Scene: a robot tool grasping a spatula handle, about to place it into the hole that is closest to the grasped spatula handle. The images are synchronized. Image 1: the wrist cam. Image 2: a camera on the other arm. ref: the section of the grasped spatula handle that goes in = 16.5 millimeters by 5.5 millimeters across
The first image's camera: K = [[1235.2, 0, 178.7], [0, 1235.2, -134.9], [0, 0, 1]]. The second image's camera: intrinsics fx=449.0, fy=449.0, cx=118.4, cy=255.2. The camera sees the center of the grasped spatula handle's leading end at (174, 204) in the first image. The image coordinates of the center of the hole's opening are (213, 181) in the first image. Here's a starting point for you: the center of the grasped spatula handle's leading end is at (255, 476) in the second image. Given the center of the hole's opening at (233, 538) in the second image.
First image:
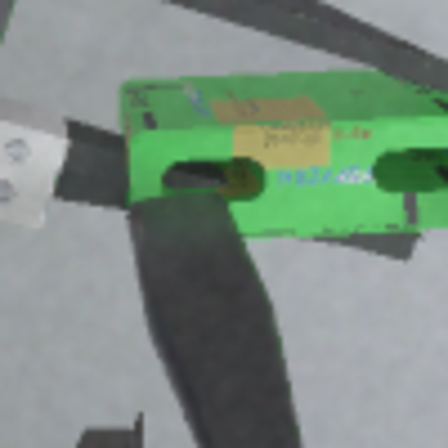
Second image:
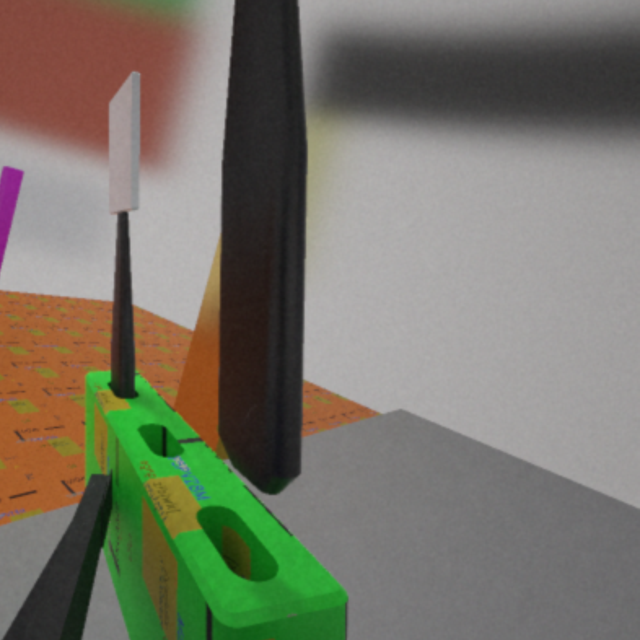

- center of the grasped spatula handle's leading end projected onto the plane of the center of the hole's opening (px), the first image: (167, 177)
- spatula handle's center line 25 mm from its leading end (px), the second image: (258, 306)
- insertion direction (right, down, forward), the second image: [0.00, 1.00, 0.04]
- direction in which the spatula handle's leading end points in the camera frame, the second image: [-0.01, 1.00, 0.03]
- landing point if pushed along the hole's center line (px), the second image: (253, 576)
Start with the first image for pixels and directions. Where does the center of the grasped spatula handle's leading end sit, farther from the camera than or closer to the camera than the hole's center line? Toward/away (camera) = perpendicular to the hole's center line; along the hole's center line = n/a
closer
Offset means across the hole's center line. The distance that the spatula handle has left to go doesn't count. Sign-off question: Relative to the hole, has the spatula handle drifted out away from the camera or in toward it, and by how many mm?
In toward the camera, 3.6 mm
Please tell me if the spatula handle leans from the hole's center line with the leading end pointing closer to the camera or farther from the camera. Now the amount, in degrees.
1° closer
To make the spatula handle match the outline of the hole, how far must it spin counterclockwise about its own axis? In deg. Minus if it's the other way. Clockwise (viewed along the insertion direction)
-3
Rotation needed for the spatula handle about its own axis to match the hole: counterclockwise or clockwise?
clockwise
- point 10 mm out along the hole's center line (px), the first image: (221, 198)
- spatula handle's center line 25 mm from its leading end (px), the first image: (192, 260)
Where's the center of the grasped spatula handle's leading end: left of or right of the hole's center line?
left
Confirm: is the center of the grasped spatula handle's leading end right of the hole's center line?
no
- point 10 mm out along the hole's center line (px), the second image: (234, 479)
